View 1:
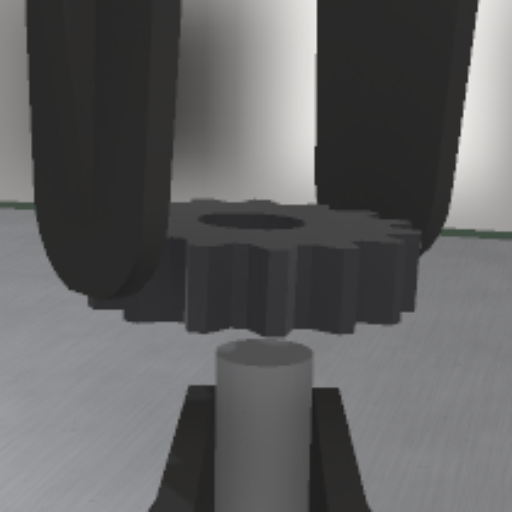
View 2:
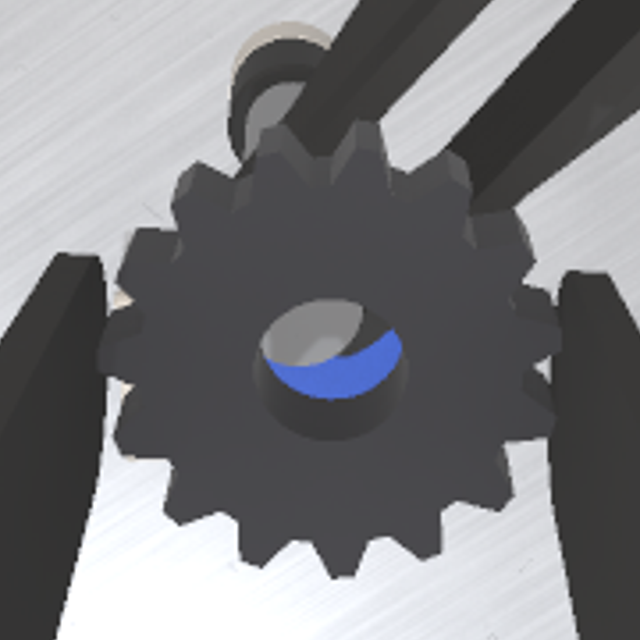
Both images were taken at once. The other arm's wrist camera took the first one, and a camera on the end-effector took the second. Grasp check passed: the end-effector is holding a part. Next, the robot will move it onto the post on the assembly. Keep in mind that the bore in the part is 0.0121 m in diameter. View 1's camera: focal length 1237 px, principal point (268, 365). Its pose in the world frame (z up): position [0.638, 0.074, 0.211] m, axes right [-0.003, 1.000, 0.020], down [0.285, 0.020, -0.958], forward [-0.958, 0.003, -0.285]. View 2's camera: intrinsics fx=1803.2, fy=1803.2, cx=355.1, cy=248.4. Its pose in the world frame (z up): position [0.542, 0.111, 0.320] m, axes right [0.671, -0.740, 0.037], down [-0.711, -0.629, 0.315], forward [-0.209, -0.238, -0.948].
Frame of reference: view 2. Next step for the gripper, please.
Tilt the part's rear end 2° right, pivoting on its leading end. Move the part 2.7 mm left. Then slide it straight on.
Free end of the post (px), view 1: (264, 352)
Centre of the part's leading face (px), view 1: (248, 297)
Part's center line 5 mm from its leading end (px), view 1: (250, 253)
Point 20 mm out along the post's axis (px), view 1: (268, 176)
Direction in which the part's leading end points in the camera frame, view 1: [-0.04, 0.96, 0.26]
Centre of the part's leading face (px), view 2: (332, 332)
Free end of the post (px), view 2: (299, 306)
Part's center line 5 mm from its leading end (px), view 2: (331, 354)
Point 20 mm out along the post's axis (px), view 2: (302, 394)
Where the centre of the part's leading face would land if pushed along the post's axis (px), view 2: (329, 304)
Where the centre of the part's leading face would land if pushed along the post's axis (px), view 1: (247, 356)
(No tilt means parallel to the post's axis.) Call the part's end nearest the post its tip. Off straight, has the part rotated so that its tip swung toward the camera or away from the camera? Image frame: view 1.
Toward the camera
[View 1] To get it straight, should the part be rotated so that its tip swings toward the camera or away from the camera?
Away from the camera
